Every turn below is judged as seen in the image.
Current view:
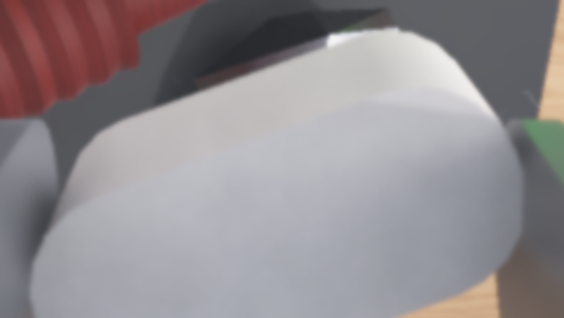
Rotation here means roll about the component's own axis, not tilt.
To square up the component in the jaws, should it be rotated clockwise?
yes
